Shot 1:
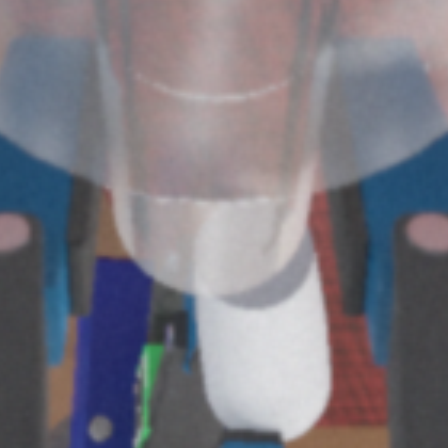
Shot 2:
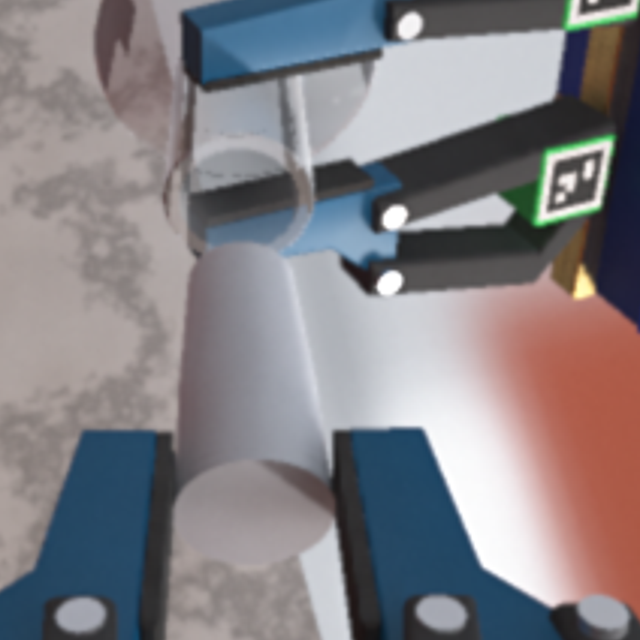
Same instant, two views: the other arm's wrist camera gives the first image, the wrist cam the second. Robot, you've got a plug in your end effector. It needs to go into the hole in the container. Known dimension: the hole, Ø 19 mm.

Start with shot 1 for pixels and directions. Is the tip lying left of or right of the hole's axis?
Right
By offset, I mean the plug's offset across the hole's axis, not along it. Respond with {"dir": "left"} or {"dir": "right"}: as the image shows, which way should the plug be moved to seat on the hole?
{"dir": "left"}
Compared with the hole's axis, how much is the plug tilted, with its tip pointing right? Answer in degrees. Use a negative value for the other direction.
-4.9
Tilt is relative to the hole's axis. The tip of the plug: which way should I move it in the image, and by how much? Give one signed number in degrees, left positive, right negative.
-4.9°
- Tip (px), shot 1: [253, 251]
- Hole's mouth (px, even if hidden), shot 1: [210, 201]
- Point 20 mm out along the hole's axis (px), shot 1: [209, 268]
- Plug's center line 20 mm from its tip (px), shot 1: [260, 314]
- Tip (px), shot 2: [240, 283]
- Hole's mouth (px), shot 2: [239, 201]
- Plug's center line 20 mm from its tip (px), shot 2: [246, 376]
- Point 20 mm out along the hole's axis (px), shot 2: [240, 272]
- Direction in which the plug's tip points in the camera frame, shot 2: [-0.03, -0.60, 0.80]
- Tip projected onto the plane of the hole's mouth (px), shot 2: [239, 232]
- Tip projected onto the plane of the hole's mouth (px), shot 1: [258, 202]
